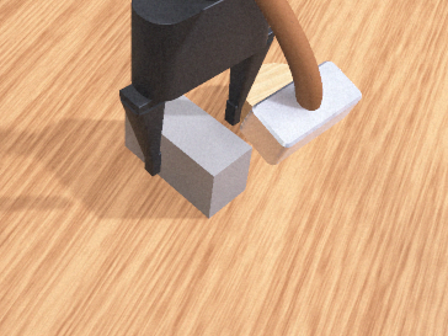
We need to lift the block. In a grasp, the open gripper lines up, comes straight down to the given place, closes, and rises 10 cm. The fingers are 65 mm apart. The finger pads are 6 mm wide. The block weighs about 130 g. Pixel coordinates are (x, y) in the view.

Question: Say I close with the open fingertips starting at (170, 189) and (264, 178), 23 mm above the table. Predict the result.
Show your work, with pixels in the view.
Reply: Way in: clear.
The fingers overlap it by 22 mm from their tips.
They meet a corner or a slope.
That's too steep for friction to hold.
Answer: It slips out as the fingers close.
